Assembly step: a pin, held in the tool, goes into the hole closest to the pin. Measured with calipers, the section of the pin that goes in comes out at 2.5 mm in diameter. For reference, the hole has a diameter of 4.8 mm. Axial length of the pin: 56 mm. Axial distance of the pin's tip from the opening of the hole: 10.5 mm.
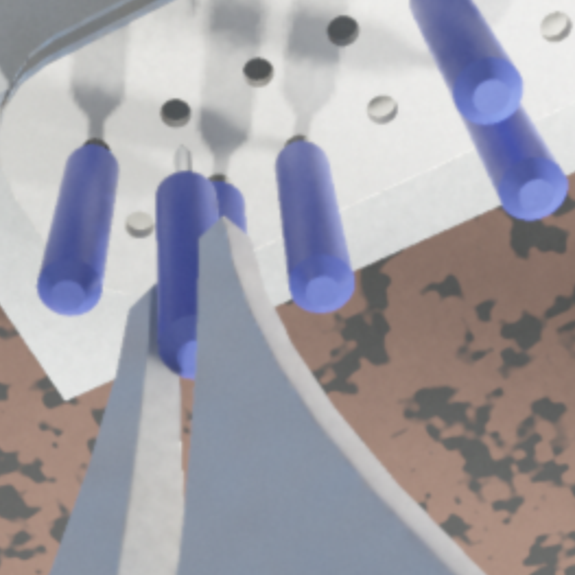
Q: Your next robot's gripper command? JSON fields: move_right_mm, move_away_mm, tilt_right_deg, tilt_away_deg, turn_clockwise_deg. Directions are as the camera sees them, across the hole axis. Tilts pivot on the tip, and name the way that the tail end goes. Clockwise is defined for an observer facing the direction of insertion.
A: {"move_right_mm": -1.2, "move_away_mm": -0.8, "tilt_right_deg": -3, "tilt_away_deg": -1, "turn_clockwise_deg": 0}

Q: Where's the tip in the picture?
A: (182, 145)

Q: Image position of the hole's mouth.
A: (175, 113)

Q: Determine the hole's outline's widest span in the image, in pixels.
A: 32 px

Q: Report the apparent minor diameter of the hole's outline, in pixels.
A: 30 px

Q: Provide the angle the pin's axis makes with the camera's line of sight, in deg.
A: 24°

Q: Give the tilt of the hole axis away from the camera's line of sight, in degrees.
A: 21°

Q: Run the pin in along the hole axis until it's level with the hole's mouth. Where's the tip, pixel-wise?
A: (183, 118)

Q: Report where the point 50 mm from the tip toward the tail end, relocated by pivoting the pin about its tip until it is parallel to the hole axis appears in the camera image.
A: (174, 320)

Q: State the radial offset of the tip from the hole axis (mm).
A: 1.4 mm
